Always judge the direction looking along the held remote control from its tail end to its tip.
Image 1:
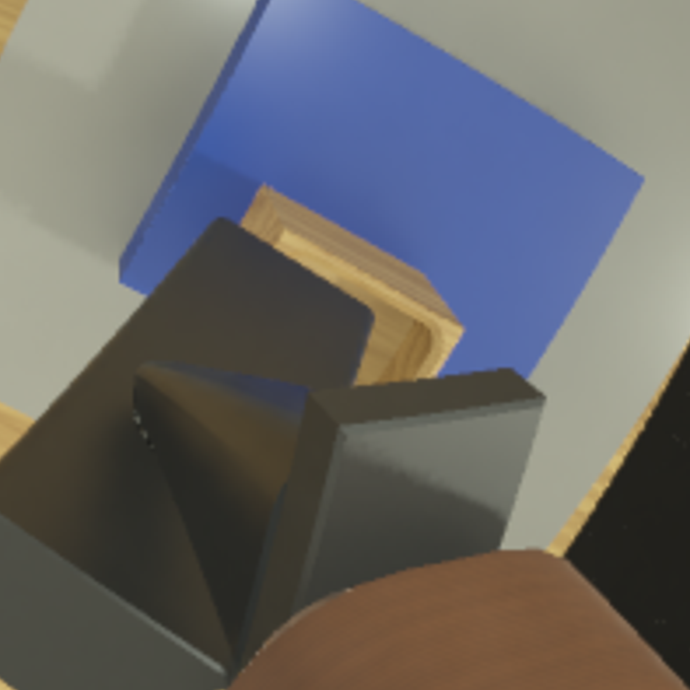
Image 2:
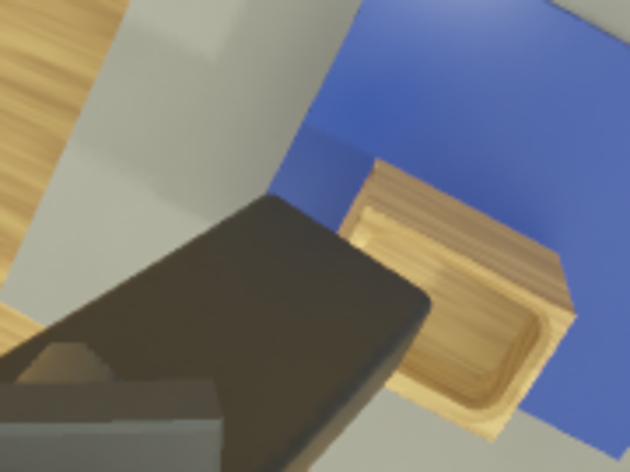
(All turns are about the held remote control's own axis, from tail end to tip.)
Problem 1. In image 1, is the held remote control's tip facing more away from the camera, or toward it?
away
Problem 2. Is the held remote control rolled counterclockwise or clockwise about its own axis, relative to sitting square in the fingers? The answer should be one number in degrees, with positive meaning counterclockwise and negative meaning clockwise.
-22
